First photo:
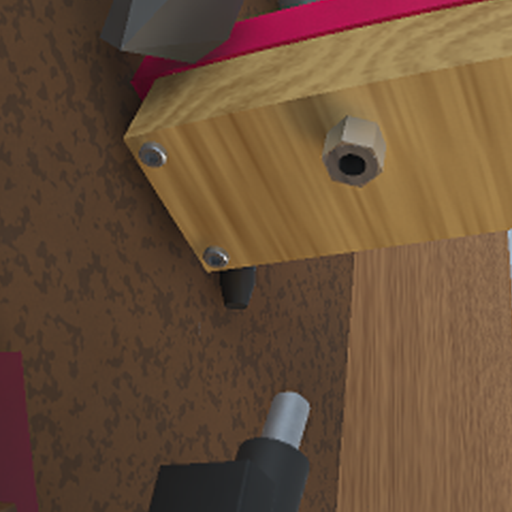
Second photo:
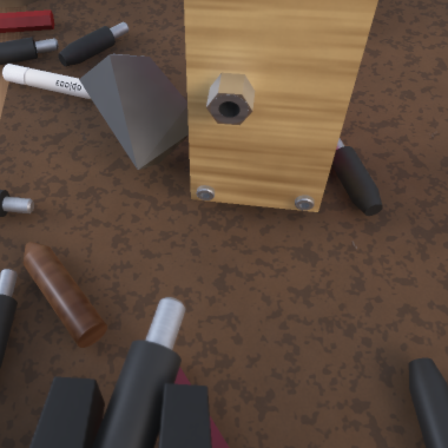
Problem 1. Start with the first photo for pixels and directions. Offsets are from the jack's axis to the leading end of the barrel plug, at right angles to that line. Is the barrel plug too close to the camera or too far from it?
Too close
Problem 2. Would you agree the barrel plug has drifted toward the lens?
Yes
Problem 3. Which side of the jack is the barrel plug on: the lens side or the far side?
the lens side
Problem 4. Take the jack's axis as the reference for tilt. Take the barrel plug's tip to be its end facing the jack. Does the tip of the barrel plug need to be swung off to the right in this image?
No.
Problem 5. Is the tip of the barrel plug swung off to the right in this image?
Yes.
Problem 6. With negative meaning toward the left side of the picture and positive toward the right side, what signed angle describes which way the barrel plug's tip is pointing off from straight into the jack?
+4°
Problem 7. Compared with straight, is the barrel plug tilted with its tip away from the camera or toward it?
It's tilted with its tip away from the camera.
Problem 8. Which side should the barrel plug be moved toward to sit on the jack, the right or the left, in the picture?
right
